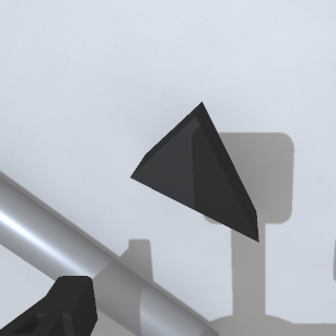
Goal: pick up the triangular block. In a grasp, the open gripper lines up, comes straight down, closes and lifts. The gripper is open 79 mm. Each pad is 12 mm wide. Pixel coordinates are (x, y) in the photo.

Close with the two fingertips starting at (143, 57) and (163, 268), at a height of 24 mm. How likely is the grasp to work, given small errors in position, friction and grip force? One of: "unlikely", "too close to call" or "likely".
too close to call
